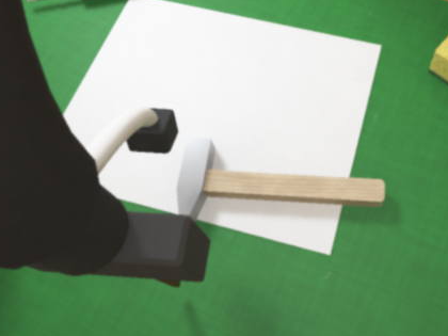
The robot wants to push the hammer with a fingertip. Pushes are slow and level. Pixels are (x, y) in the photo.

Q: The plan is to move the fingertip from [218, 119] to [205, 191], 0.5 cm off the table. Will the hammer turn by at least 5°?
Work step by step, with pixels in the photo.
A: In the photo, it goes mostly down.
The center of mass is at [205, 179].
The push's line passes through the center of mass.
Pushing down, through the center of mass, slides it with almost no turn.
Answer: No
